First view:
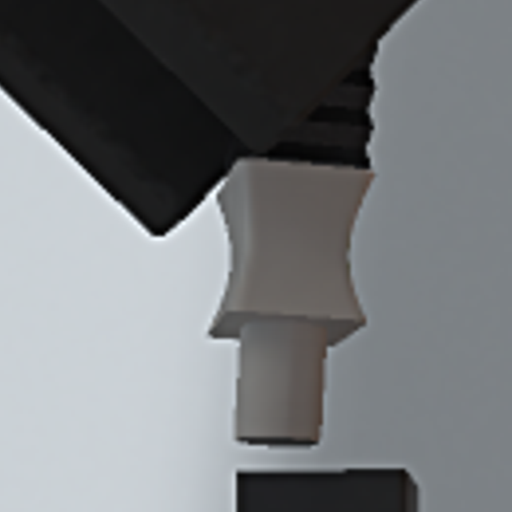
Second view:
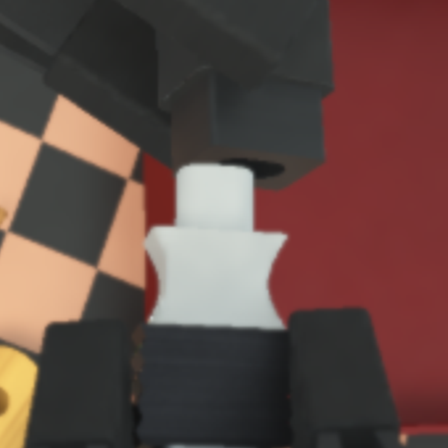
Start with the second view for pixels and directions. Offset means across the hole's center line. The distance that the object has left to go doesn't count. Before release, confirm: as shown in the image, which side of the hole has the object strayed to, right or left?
Left
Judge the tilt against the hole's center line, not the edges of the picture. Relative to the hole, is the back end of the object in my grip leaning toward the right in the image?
No
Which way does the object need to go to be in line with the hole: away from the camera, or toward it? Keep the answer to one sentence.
It needs to go away from the camera.
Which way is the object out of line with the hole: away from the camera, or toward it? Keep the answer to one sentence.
It is out of line toward the camera.
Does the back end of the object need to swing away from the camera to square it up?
No
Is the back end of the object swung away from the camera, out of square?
Yes
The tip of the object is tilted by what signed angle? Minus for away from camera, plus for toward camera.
+2.6°
